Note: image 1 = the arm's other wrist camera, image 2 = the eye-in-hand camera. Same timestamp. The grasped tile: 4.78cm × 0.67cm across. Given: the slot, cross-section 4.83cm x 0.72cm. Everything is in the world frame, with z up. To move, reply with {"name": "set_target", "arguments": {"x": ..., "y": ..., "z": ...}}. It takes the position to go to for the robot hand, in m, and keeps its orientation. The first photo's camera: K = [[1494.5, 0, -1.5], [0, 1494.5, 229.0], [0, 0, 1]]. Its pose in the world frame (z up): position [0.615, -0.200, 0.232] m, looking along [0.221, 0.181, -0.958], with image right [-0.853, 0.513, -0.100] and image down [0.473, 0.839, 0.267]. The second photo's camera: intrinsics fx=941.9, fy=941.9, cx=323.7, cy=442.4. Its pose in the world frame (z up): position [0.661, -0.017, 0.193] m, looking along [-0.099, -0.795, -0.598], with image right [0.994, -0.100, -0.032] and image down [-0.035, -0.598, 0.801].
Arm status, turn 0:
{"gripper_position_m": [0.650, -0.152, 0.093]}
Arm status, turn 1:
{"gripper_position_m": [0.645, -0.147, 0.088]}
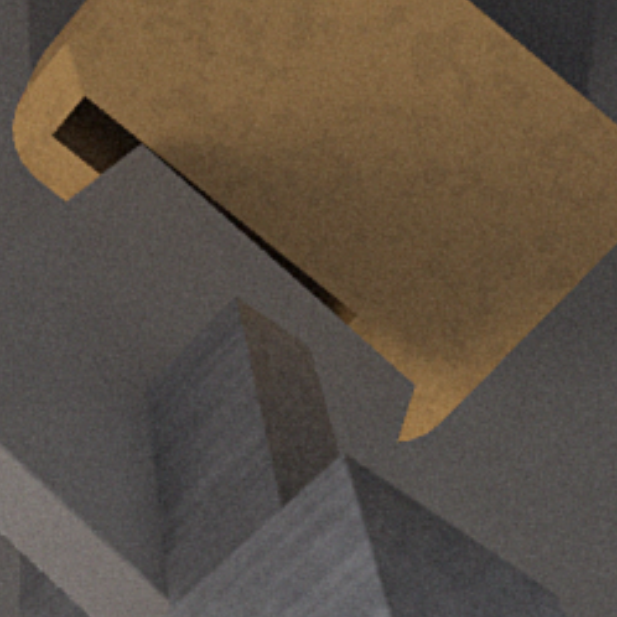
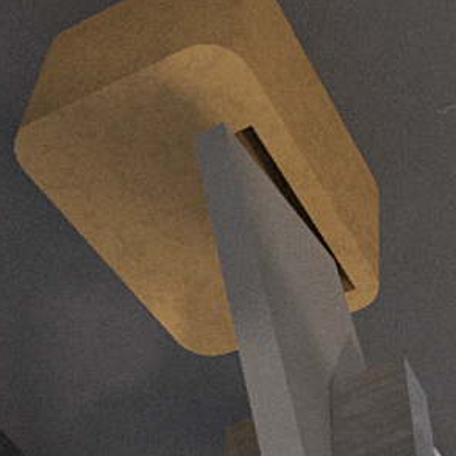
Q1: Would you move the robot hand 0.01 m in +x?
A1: {"name": "set_target", "arguments": {"x": 0.655, "y": -0.147, "z": 0.088}}

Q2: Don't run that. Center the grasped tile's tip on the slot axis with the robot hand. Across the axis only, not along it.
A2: {"name": "set_target", "arguments": {"x": 0.648, "y": -0.156, "z": 0.088}}

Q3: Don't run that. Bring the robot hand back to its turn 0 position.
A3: {"name": "set_target", "arguments": {"x": 0.650, "y": -0.152, "z": 0.093}}
